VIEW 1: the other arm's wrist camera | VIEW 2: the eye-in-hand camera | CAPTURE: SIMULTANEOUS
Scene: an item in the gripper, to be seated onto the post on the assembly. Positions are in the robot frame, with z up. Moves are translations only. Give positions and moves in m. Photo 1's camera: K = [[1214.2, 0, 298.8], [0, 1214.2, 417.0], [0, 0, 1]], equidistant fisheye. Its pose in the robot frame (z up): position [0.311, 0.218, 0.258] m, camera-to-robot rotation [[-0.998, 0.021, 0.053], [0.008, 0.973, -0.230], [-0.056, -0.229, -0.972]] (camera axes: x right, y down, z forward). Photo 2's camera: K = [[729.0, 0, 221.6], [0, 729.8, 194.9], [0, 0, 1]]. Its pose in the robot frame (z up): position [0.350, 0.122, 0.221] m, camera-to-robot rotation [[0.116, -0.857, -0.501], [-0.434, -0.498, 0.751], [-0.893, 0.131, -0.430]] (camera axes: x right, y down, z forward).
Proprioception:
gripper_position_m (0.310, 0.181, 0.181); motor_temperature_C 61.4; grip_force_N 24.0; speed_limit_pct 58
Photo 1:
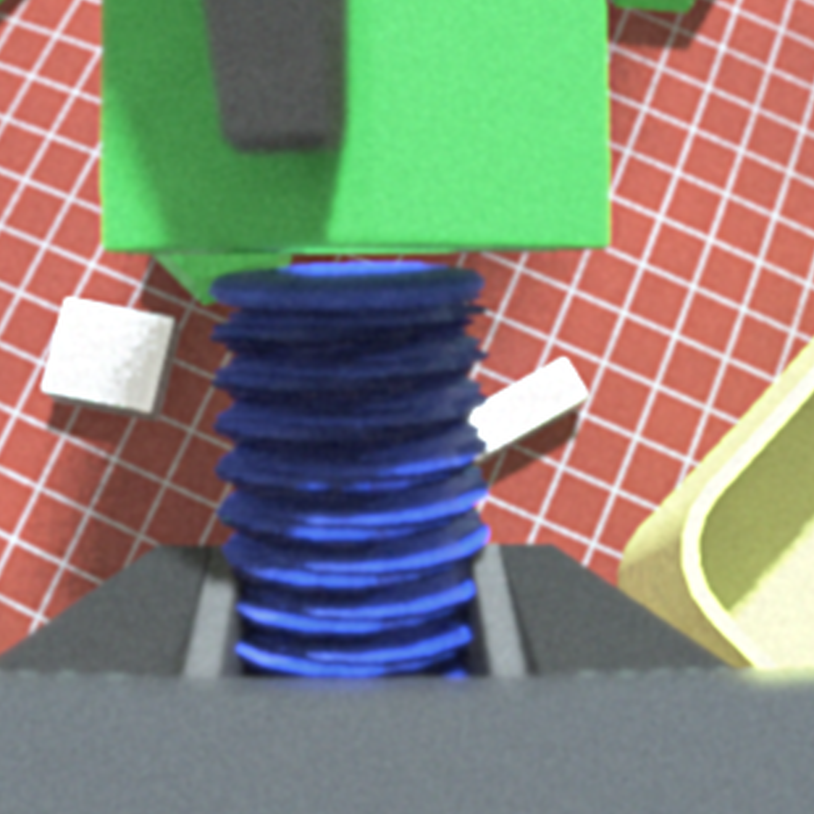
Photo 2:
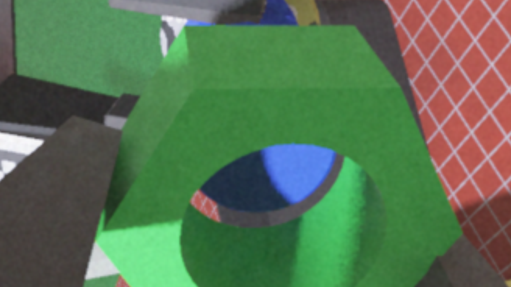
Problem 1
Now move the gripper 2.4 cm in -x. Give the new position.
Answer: (0.286, 0.181, 0.181)
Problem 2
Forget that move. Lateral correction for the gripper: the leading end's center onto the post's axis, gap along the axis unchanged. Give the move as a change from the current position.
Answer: (0.000, 0.000, 0.000)
